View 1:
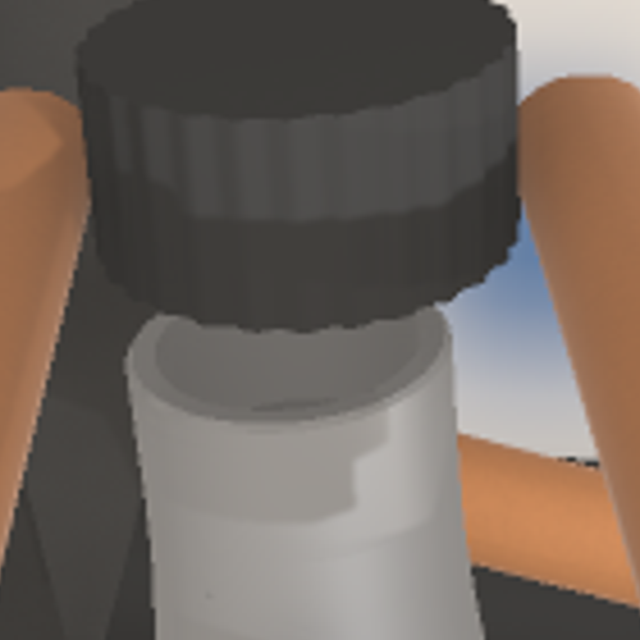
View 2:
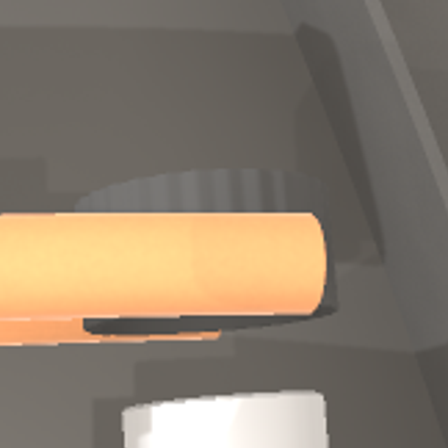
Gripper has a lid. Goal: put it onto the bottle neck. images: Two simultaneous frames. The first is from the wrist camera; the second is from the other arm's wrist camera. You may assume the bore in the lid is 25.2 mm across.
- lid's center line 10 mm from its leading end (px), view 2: (203, 234)
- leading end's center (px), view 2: (211, 320)
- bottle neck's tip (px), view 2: (222, 401)
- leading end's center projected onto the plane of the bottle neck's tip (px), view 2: (217, 400)
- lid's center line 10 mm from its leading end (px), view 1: (299, 94)
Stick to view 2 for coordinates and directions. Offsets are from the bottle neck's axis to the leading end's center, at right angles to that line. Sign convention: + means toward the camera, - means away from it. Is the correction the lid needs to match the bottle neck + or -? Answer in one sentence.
The correction is -.
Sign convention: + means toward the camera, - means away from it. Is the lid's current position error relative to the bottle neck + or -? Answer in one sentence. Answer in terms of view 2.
The error is +.
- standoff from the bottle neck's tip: 9 mm
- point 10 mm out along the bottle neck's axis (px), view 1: (274, 214)
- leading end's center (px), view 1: (308, 229)
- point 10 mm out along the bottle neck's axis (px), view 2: (215, 315)
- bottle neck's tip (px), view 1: (287, 340)
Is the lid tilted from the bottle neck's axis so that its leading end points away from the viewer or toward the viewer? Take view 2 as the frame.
away
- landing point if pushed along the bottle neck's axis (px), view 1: (318, 345)
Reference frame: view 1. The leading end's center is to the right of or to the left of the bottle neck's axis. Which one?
right
